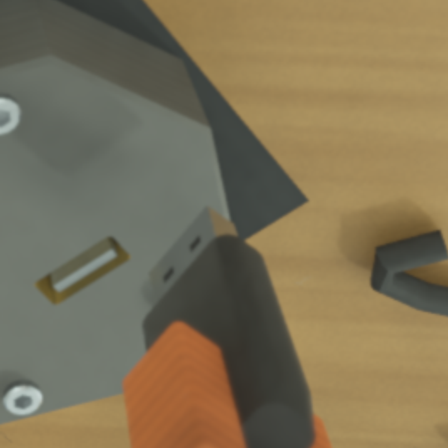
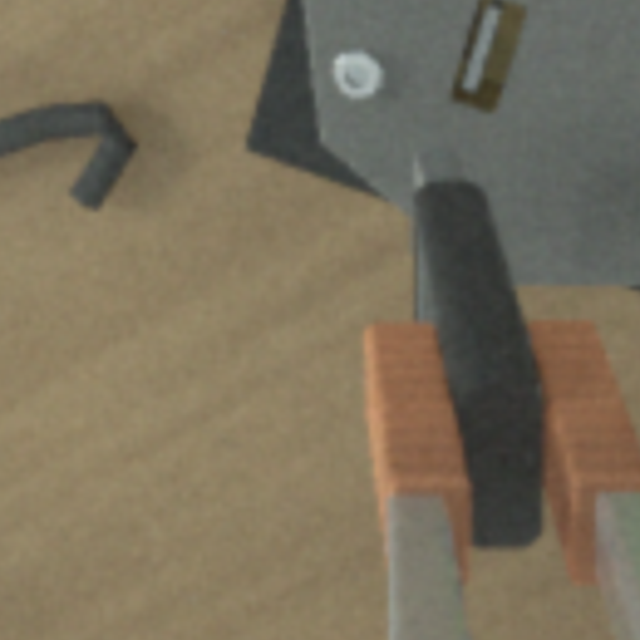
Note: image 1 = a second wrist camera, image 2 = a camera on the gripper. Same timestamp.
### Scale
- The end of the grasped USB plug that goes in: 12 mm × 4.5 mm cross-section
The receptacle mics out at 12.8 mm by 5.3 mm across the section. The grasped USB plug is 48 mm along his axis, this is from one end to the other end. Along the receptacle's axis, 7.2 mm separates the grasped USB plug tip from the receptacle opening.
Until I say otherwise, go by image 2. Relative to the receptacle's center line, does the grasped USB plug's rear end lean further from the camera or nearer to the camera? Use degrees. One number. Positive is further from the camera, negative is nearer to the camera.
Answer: 0.8
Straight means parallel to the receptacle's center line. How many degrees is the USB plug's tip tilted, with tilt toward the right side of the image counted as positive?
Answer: -15.7°
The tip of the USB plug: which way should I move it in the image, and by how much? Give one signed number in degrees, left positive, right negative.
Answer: -15.7°
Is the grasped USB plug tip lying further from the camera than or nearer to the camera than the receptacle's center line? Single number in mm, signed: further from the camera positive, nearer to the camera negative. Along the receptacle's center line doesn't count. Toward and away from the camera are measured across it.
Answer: 15.1
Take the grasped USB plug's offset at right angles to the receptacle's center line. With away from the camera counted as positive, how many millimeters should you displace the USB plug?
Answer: -15.1 mm
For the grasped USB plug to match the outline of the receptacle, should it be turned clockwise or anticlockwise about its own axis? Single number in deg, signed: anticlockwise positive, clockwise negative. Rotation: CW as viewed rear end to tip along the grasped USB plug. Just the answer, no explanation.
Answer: -16.6
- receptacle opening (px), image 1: (82,271)
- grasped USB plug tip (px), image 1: (191,248)
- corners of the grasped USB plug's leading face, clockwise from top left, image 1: (206,204), (234,224), (175,292), (147,273)
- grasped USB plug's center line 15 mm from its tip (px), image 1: (205,305)
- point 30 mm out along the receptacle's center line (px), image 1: (126,441)
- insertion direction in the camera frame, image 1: [-0.07, -0.49, 0.87]
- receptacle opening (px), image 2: (488,54)
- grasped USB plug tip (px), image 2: (436,201)
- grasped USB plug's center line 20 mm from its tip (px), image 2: (459,296)
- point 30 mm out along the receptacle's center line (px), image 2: (450,139)
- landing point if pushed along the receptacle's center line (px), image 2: (445,179)
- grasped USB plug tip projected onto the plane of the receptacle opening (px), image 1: (178,213)
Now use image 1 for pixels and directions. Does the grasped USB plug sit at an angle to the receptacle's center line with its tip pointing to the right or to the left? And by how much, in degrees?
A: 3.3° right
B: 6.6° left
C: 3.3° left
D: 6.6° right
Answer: A
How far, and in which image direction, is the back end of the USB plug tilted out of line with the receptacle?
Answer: 3.3° to the left
